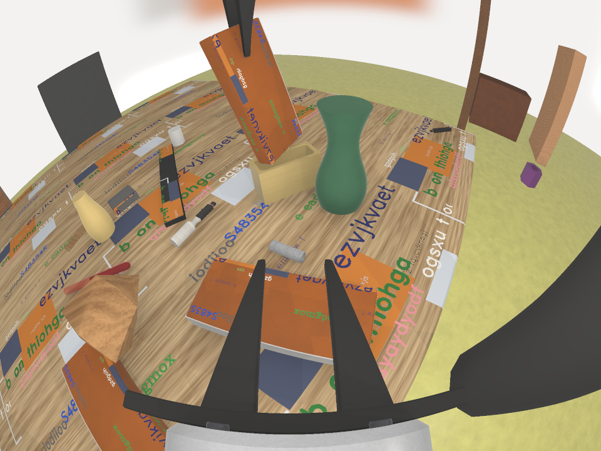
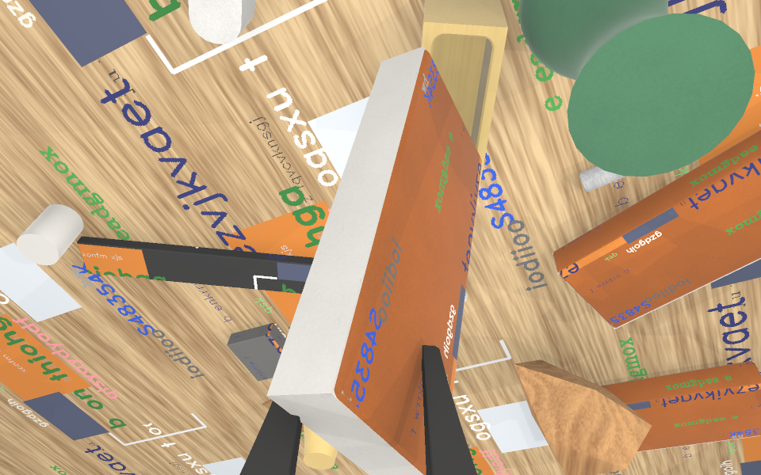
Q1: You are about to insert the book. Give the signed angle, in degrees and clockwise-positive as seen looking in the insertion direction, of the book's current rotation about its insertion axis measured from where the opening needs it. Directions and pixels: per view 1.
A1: -29°
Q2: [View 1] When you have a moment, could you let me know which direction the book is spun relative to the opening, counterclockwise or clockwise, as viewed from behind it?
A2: Counterclockwise
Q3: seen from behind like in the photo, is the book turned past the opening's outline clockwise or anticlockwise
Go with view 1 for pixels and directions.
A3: anticlockwise
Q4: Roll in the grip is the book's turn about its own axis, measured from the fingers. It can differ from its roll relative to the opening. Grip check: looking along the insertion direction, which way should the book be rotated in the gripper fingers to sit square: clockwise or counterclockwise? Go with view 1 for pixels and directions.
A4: Clockwise
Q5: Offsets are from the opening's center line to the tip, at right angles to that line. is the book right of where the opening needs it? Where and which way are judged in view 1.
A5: no
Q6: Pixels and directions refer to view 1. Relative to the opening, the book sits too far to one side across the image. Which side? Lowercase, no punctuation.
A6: left
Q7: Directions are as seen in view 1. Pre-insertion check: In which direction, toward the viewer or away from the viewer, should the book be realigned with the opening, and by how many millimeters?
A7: Toward the viewer, 7 mm
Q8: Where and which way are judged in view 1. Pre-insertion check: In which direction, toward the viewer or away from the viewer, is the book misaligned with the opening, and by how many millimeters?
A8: Away from the viewer, 7 mm
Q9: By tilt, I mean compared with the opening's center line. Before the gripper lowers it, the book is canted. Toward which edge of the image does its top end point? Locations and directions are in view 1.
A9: Left
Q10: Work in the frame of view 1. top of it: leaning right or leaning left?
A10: left
